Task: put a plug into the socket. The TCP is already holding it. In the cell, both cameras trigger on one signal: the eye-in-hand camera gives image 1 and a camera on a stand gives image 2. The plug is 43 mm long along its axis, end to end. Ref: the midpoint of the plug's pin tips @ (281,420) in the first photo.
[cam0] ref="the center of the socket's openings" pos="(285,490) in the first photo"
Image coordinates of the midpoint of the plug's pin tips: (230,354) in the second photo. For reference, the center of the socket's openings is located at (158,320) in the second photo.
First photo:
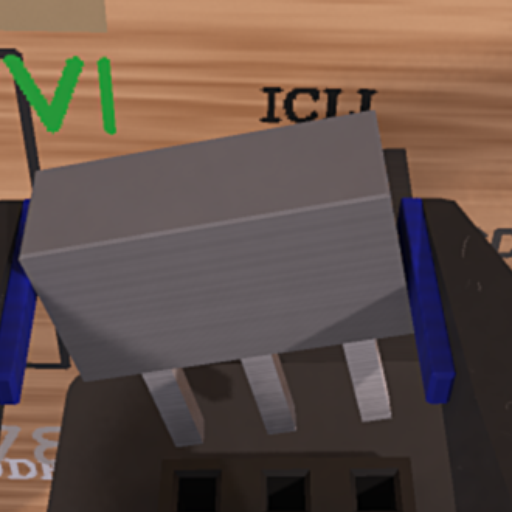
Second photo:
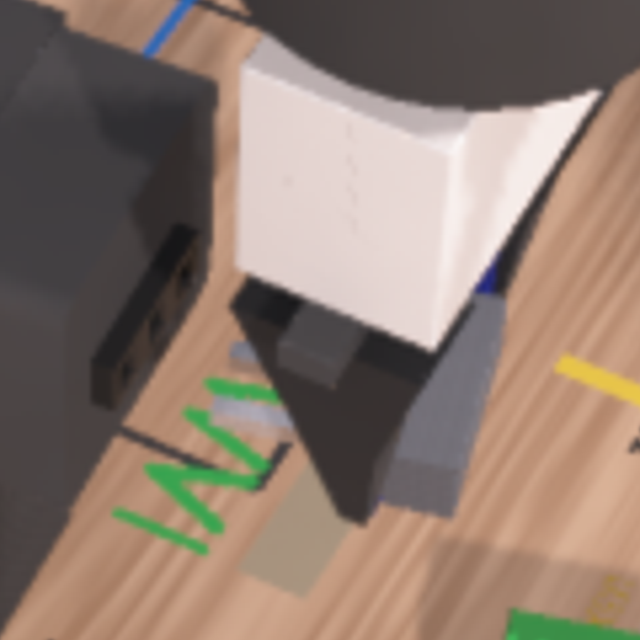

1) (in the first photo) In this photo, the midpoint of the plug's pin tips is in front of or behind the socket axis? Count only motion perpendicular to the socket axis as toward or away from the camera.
Behind

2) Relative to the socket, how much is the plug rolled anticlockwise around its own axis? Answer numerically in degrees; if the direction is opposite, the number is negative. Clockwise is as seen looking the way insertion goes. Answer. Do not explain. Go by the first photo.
2

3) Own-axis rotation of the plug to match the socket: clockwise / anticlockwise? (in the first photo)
Clockwise
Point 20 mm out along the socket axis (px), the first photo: (281,402)
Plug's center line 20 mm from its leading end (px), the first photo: (247,322)
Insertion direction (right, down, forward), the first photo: [0.06, 0.74, 0.67]
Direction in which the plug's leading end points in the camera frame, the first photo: [0.23, 0.72, 0.66]
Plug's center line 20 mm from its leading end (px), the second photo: (347,380)
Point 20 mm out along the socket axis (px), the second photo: (268,360)
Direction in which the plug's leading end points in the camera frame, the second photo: [-0.97, -0.23, 0.08]
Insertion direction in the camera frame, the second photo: [-0.92, -0.37, 0.16]
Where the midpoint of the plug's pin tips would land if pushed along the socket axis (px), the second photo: (158,328)
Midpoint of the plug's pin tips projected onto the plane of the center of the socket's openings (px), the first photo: (284,477)
